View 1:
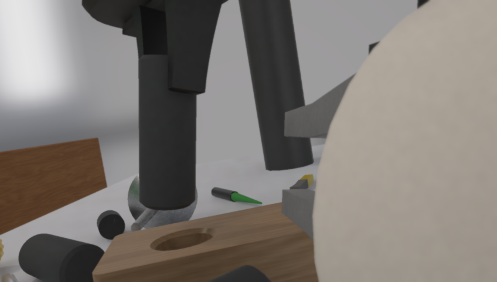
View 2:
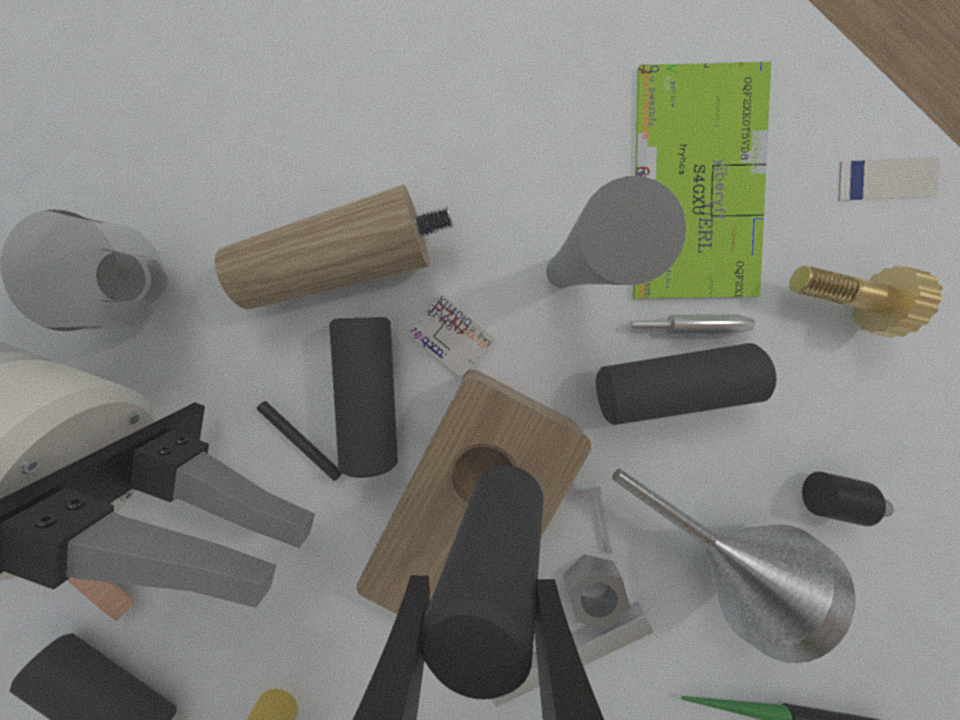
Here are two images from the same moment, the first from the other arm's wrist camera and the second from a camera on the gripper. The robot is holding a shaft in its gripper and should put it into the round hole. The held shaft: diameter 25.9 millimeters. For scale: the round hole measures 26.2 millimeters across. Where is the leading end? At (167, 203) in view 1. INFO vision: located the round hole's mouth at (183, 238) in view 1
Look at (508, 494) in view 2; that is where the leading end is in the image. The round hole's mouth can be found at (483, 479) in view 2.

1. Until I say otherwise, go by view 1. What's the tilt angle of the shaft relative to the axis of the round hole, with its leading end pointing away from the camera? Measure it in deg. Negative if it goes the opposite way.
6
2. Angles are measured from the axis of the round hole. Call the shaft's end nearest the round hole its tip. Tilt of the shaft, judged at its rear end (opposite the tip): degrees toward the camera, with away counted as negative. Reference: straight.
6°
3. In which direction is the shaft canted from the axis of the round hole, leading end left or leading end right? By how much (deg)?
10° left
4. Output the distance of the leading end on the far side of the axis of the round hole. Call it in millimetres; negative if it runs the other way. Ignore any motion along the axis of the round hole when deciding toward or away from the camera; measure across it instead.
8.7
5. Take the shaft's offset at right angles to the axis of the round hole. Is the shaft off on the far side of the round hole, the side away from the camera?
Yes
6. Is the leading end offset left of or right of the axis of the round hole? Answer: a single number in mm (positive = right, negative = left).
-4.4
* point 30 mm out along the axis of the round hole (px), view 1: (172, 173)
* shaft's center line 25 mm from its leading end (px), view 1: (167, 150)
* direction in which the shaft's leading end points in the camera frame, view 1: [-0.03, 0.99, 0.13]
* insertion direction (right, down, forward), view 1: [0.16, 0.99, 0.06]
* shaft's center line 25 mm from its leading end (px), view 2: (499, 536)
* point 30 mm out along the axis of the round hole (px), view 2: (482, 514)
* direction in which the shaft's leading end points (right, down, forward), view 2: [0.19, -0.20, 0.96]
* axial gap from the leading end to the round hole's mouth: 15.5 mm
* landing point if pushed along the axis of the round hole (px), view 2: (506, 478)
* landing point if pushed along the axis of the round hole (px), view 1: (173, 235)
